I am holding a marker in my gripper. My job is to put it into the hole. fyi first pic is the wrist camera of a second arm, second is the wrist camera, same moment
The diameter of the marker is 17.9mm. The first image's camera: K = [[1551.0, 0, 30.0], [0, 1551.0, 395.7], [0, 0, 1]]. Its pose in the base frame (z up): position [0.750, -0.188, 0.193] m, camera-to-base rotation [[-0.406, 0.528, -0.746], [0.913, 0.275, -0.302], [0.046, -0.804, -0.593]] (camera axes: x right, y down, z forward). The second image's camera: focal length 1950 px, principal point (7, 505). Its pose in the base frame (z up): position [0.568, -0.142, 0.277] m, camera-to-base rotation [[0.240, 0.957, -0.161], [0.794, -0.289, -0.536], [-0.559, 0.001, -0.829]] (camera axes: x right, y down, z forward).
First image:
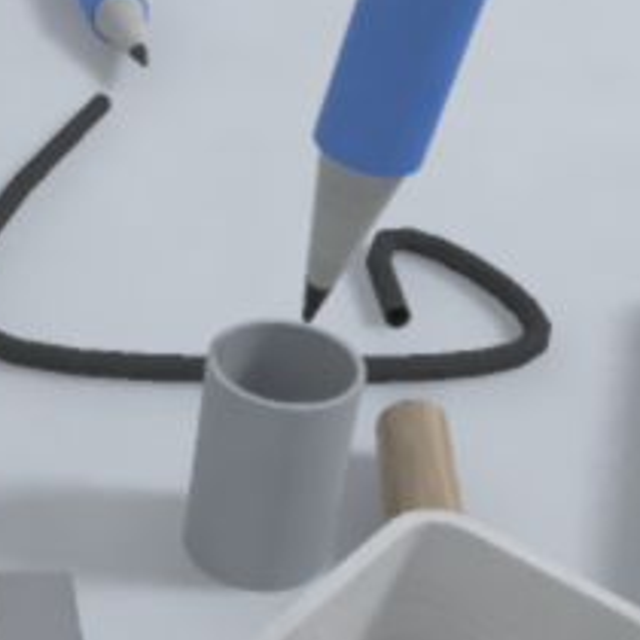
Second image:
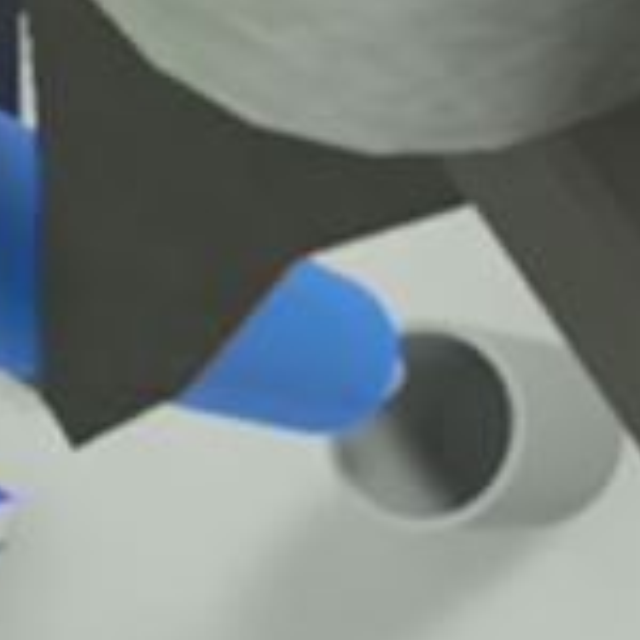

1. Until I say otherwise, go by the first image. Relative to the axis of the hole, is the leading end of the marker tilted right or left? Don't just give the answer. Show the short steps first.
Leading end at (306, 319)
50 mm back along its center line: (398, 59)
If it were straight, that would be at (356, 46)
The difference has a component of 44.1 px right
At about 6.7 px/mm, that's 44.1 / 6.7 = 6.6 mm
Its rear end leans asin(6.6 / 50) = 8° that way, so its leading end points left
Final answer: Left

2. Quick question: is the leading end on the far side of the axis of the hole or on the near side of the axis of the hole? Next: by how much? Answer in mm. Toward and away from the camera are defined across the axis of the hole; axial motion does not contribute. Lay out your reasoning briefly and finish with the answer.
The first image: leading end at (306, 319), hole at (286, 362)
The second image: leading end at (400, 381), hole at (421, 424)
Let g be the gap along the axis, d the offset away from the first image's camera, and s the offset to the right in the first image
s ≈ 2.1 mm
In the first image it looks 7.7 mm out along the axis: 0.83 g + 0.56 d = 7.7
In the second image it looks -5.2 mm across the axis (down is positive): -0.84 d - 0.55 s = -5.2
Solving: g = 6.0 mm, d = 4.8 mm
Final answer: 4.8 mm to the far side

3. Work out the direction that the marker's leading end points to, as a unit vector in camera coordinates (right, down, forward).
[-0.17, 0.76, 0.63]

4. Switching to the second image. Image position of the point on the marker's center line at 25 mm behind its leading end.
(342, 362)

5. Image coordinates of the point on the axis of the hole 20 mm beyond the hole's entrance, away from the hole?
(357, 419)

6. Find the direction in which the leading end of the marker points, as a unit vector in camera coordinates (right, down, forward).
[0.45, 0.03, 0.89]

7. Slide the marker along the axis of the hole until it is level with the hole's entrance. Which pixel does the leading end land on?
(419, 383)

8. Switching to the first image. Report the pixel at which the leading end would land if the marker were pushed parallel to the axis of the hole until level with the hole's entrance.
(301, 349)

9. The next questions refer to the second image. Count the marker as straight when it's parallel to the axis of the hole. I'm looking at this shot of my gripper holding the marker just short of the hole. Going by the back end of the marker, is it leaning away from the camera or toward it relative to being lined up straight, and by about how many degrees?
Toward the camera, 7°

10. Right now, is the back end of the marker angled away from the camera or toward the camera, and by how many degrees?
Toward the camera, 7 degrees

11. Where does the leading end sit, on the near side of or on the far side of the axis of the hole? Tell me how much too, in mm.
1.0 mm to the far side

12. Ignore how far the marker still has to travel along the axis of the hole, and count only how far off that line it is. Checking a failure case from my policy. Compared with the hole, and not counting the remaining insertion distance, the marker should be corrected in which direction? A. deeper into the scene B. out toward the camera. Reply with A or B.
B
